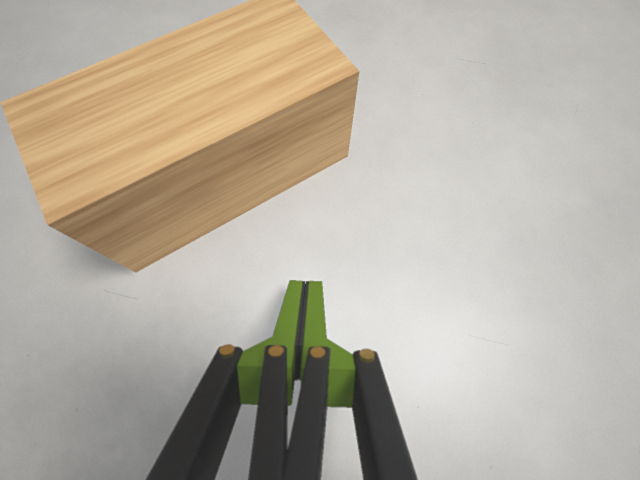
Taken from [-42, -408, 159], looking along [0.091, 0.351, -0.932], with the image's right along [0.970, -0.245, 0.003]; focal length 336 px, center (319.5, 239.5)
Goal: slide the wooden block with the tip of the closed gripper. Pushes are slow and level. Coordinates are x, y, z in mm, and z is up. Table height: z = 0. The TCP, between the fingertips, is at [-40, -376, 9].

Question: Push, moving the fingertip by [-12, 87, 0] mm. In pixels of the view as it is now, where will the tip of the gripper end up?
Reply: [245, 145]

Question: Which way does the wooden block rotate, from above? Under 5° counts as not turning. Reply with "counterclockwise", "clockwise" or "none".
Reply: counterclockwise

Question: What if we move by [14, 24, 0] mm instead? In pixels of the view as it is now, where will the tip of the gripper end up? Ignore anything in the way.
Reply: [323, 240]
